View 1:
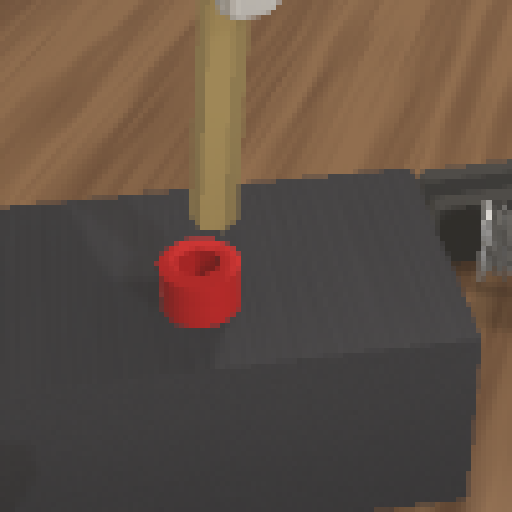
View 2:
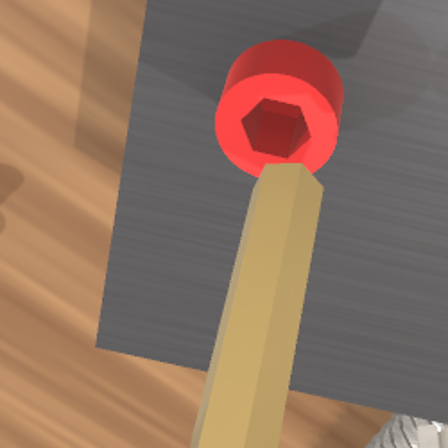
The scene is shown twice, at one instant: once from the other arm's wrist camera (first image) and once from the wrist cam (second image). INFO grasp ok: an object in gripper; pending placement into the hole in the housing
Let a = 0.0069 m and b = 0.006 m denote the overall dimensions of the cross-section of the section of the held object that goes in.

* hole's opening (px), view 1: [198, 262]
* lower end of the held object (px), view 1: [213, 220]
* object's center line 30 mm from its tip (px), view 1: [222, 37]
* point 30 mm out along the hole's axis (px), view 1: [187, 85]
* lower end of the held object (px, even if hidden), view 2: [288, 186]
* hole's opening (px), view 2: [276, 128]
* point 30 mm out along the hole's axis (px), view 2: [230, 315]
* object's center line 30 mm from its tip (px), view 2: [240, 414]
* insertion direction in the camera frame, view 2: [0.07, -0.55, 0.83]
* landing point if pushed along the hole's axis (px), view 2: [294, 156]
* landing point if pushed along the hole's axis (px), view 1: [214, 250]
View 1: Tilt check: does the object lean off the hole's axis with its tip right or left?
left
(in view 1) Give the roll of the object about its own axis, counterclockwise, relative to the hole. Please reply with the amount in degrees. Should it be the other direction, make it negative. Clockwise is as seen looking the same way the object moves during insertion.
19
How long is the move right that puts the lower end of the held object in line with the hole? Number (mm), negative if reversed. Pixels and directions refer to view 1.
-2
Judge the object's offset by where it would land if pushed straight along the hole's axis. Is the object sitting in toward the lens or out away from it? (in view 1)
out
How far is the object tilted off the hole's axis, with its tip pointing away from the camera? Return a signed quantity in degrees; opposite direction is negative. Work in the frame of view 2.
-5
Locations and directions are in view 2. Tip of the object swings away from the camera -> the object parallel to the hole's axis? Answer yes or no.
yes
